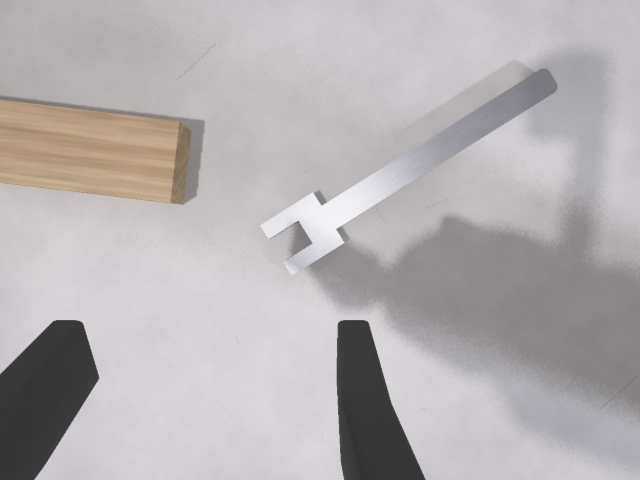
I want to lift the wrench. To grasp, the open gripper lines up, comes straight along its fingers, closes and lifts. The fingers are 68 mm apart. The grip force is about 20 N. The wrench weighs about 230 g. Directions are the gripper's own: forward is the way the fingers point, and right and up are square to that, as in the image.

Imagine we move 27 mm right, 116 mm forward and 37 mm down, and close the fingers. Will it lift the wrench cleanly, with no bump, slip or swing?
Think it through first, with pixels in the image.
Open fingertips: [254, 261] and [376, 261]
Their height above the table: 16 mm
Way in: clear.
Between the pads: nothing. They close 3 mm short of it.
Answer: No.

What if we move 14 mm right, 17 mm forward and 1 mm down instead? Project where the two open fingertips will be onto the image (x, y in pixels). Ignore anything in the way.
[161, 317] and [378, 317]

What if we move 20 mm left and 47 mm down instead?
[62, 464] and [271, 463]

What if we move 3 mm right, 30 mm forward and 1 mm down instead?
[142, 294] and [341, 294]

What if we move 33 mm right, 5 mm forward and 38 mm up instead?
[198, 219] and [471, 220]
